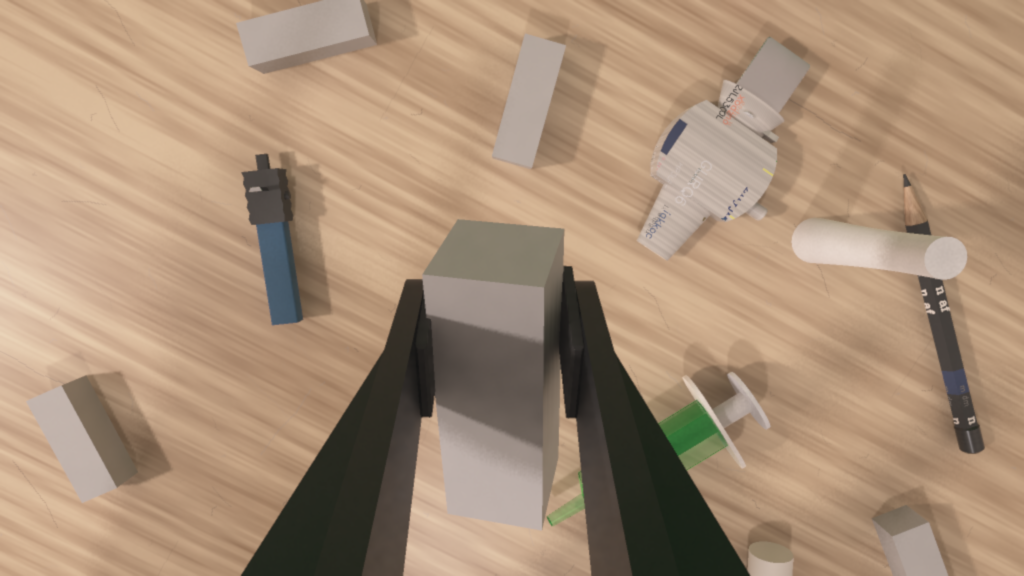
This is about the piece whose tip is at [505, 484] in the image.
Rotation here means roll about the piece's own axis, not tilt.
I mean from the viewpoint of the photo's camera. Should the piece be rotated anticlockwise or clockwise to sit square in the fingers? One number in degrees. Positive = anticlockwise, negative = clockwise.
+13

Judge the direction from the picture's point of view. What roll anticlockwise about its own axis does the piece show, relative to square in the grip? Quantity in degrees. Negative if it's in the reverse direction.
-13

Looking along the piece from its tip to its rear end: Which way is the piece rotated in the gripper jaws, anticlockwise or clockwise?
Anticlockwise
